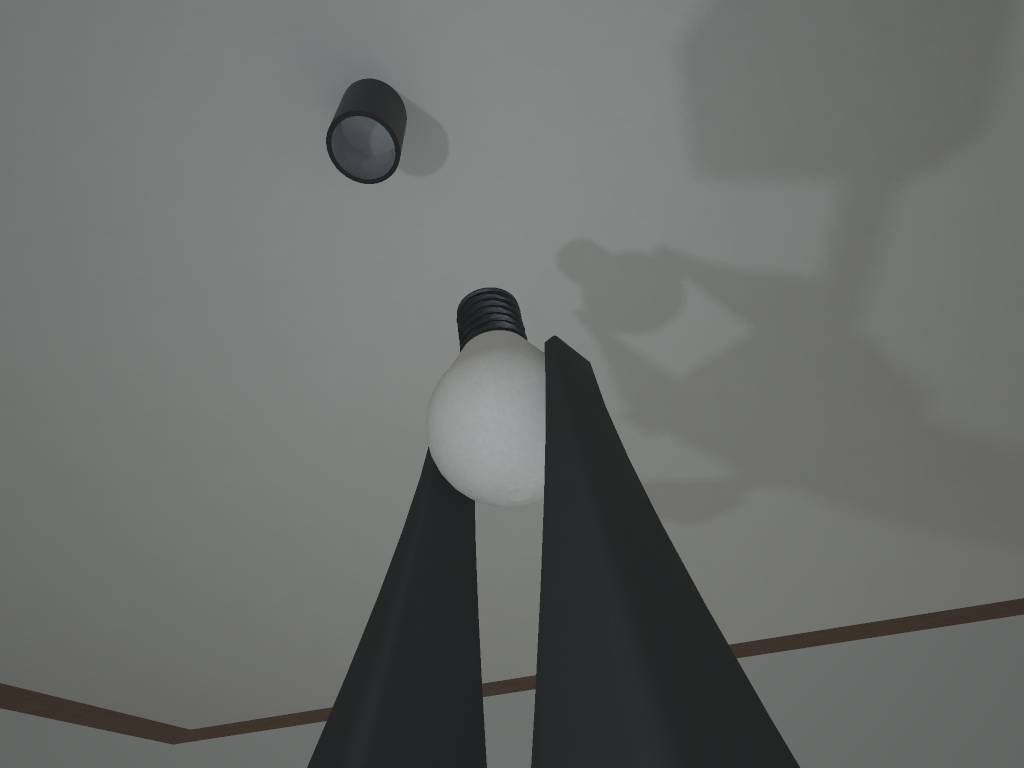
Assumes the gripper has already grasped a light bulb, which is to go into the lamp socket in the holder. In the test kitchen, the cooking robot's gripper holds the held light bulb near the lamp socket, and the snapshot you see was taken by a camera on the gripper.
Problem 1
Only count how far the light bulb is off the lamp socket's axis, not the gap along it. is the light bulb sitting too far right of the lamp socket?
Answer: yes

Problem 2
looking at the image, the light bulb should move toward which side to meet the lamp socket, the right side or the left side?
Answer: the left side

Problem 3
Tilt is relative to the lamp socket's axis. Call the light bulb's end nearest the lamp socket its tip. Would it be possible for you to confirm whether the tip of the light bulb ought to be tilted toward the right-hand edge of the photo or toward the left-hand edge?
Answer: It ought to be tilted toward the right-hand edge.

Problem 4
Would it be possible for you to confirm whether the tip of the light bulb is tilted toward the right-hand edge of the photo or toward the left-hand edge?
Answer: It is tilted toward the left-hand edge.

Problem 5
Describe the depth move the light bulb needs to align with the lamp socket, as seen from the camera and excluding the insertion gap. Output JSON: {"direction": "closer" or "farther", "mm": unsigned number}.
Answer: {"direction": "closer", "mm": 18}

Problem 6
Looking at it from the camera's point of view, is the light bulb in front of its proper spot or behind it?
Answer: behind
